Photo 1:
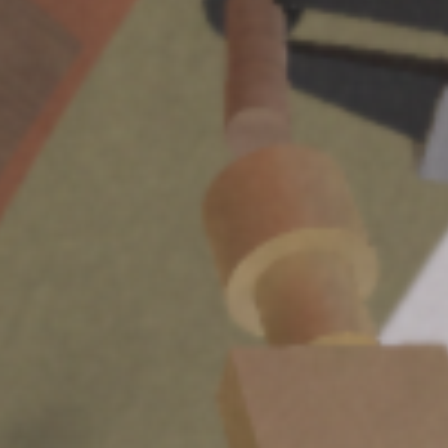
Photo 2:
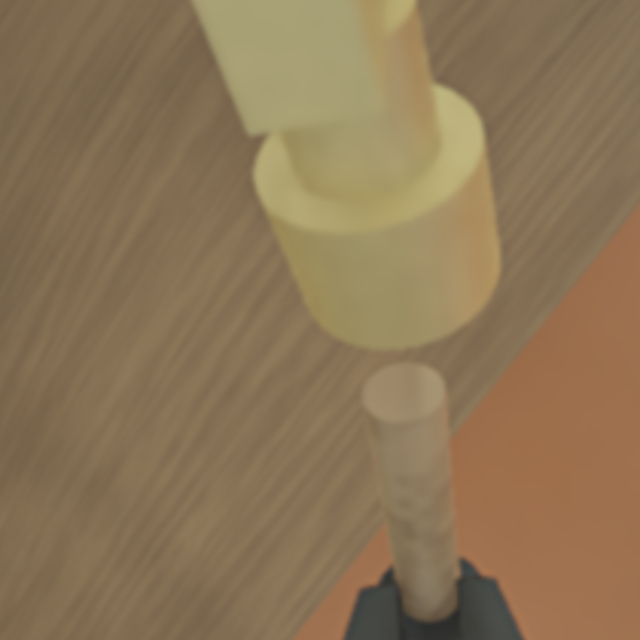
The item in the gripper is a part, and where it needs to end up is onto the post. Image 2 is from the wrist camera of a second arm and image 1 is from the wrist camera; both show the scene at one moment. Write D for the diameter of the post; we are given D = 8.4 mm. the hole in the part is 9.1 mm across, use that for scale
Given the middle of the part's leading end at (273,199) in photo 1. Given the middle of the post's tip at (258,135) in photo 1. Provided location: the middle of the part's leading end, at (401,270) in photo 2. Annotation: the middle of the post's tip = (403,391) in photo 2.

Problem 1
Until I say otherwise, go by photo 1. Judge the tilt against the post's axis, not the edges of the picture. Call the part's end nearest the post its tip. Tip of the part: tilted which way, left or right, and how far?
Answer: 11° to the left
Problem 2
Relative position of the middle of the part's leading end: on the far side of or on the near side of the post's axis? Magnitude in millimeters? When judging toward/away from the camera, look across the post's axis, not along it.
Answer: 0.9 mm to the near side
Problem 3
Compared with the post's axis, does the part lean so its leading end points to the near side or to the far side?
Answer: Near side
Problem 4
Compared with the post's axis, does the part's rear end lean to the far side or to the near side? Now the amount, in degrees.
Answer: 8 degrees to the far side
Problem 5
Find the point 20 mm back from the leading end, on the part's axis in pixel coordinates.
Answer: (316,322)
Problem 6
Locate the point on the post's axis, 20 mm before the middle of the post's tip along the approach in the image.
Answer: (261,227)
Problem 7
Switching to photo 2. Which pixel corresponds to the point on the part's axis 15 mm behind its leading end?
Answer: (364,141)
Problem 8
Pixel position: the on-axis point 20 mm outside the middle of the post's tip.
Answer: (381,225)
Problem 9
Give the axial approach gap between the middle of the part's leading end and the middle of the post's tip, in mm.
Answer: 16.0
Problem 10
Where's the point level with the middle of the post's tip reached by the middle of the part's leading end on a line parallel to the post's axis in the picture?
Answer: (416,399)
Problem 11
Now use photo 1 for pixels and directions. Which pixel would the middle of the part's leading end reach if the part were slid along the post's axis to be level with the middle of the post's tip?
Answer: (270,128)
